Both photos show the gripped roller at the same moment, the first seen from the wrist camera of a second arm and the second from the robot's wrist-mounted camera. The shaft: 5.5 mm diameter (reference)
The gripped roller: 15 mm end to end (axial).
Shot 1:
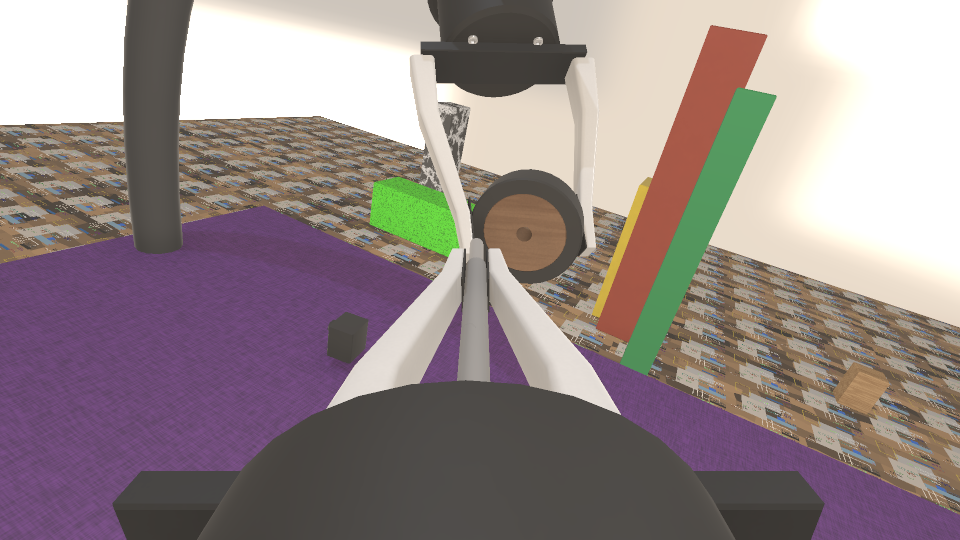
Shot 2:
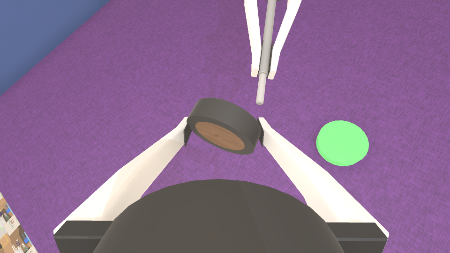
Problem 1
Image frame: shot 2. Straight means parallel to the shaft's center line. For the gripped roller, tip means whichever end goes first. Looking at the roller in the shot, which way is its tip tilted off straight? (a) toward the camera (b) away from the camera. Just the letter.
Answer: b
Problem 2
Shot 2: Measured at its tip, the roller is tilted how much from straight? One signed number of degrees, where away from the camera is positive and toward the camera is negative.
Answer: +6°
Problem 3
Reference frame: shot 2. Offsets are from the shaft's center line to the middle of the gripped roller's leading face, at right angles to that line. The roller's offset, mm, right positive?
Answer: -21 mm
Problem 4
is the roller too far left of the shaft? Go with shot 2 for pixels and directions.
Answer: yes
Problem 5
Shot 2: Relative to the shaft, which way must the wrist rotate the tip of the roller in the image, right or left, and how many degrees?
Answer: Left, 14 degrees
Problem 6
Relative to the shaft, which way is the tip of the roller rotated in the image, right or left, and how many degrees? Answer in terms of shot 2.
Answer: Right, 14 degrees
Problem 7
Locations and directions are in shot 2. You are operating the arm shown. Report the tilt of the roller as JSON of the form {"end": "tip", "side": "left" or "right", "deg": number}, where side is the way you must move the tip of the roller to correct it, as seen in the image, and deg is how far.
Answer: {"end": "tip", "side": "left", "deg": 14}
